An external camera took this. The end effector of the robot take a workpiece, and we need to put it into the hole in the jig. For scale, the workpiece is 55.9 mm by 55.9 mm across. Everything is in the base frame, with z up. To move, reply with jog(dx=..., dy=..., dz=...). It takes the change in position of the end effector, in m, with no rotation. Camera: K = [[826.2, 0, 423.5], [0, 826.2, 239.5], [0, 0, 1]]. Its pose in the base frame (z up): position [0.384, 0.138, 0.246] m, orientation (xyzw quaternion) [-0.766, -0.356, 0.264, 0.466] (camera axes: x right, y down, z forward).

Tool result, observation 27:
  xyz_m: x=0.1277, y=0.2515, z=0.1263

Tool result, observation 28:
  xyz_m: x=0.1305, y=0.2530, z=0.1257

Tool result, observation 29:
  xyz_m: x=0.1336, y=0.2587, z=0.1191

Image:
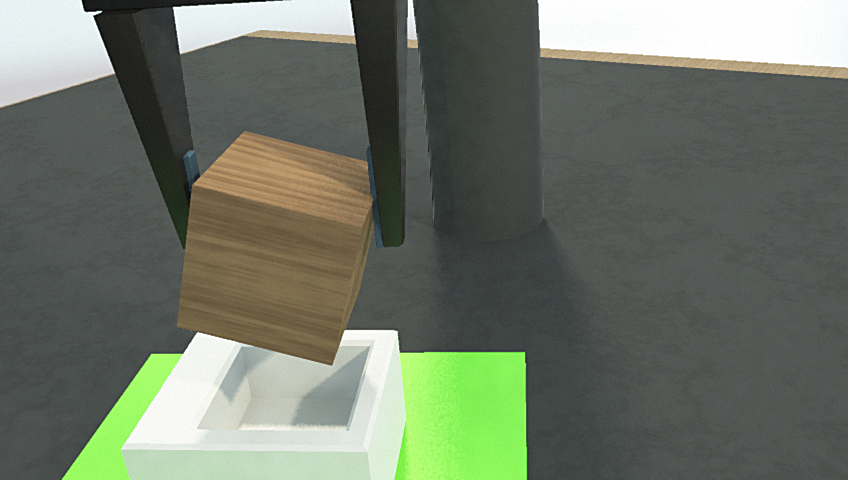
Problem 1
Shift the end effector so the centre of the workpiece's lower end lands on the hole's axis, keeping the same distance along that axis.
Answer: jog(dx=-0.0003, dy=0.0000, dz=0.0000)
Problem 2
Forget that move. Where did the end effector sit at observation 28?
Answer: x=0.1305, y=0.2530, z=0.1257
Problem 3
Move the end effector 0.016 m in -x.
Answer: jog(dx=-0.0160, dy=0.0000, dz=0.0000)
